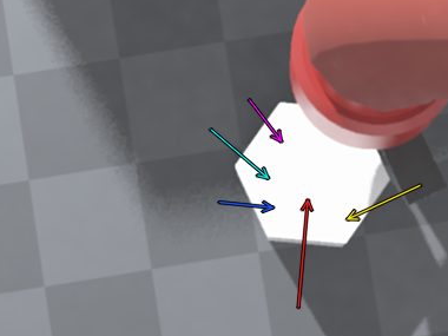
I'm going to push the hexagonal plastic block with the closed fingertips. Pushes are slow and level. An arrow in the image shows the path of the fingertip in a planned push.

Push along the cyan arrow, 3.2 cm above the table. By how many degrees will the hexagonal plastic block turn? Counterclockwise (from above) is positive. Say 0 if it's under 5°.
18
